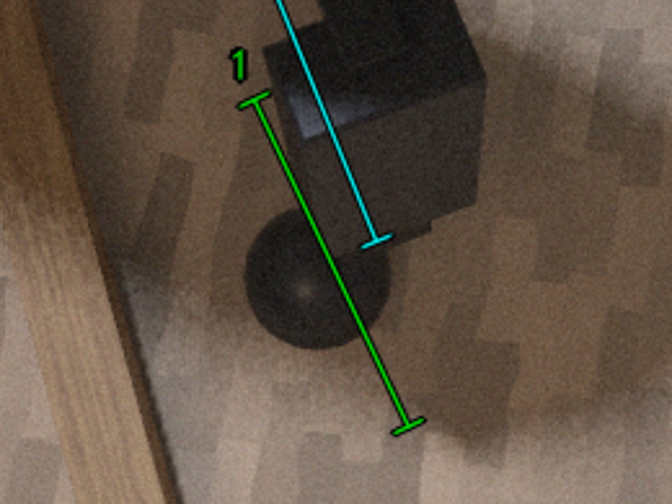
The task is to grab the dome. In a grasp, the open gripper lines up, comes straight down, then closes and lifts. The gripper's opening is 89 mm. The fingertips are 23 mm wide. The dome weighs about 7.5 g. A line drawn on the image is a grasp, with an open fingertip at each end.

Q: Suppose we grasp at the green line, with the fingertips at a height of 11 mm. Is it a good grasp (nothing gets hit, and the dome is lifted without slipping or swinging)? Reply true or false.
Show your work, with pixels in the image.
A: Open fingertips: (254, 99) and (408, 426)
Way in: clear.
The fingers overlap it by 7 mm from their tips.
They meet a corner or a slope.
That's too steep for friction to hold.
Answer: false
